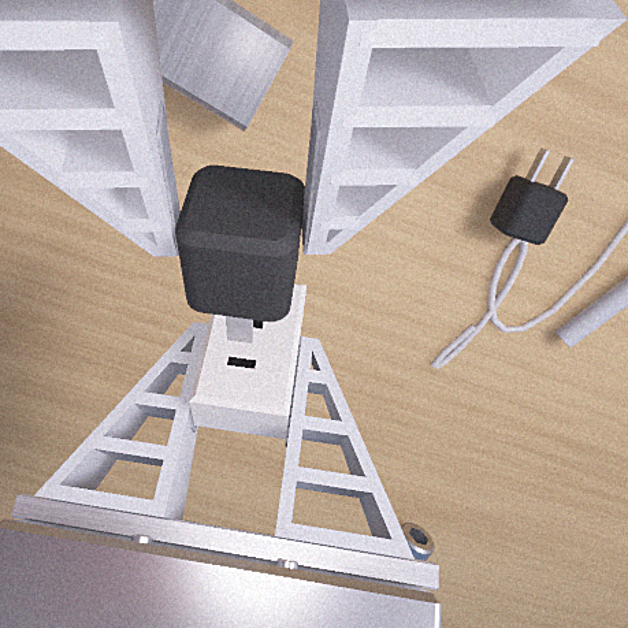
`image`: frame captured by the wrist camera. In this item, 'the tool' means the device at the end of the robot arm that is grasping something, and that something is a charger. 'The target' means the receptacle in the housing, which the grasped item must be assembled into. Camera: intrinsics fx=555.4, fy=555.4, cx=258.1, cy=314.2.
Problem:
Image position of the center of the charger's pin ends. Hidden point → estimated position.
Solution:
(244, 319)
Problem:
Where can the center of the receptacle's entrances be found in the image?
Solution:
(245, 342)
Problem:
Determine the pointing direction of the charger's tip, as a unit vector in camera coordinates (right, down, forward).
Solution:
[-0.01, 0.57, 0.82]
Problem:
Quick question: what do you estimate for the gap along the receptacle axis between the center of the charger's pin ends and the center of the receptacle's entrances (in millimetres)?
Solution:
10.4 mm
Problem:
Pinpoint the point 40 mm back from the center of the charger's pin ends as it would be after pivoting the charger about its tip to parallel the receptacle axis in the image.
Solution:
(241, 205)
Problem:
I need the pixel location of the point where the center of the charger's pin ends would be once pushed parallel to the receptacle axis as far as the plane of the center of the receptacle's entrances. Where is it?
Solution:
(245, 340)
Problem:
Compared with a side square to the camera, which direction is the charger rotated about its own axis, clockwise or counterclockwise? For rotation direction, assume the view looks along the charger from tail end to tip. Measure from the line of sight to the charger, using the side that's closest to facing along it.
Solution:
Clockwise
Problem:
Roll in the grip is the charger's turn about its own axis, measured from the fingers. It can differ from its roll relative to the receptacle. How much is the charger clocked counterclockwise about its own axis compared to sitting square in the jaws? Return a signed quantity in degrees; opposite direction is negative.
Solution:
-10
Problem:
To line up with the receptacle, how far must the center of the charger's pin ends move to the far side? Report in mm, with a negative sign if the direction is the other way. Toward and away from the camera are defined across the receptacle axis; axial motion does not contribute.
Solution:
-0.5
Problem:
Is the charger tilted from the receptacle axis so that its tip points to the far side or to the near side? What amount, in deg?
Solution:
0°
